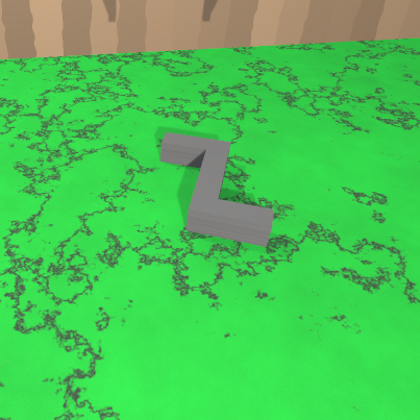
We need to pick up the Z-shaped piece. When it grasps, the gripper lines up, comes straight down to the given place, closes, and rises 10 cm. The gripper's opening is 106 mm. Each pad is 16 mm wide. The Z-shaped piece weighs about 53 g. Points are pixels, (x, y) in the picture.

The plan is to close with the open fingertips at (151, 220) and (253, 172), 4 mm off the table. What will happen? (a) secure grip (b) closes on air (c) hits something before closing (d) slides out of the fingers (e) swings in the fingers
a
